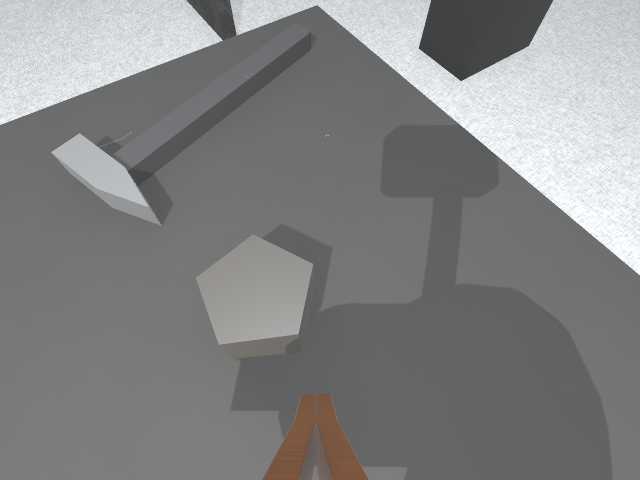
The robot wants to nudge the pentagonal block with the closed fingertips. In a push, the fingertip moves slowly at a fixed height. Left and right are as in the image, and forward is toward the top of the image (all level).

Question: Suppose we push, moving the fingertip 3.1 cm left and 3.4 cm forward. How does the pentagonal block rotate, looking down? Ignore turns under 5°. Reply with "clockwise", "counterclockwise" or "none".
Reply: clockwise
